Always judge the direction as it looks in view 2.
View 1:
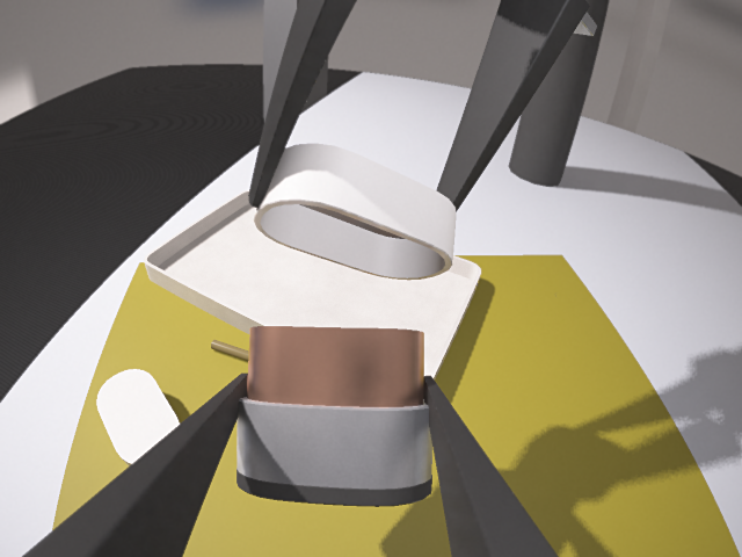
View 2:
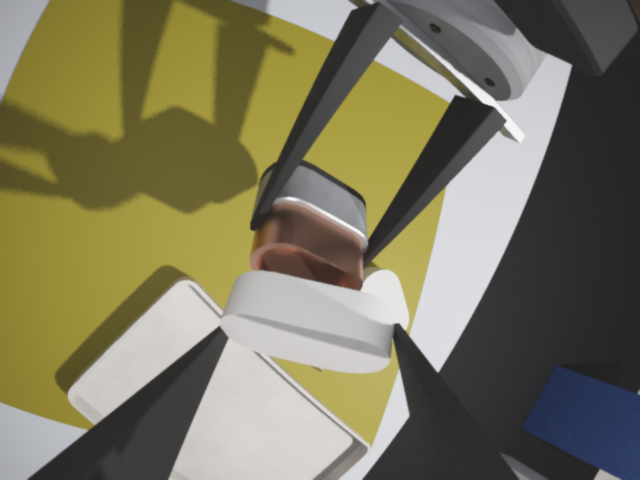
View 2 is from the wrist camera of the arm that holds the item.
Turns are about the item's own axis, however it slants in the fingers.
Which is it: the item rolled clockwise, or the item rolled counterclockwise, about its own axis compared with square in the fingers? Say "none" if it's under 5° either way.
Clockwise
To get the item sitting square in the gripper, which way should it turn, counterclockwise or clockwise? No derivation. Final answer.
Counterclockwise
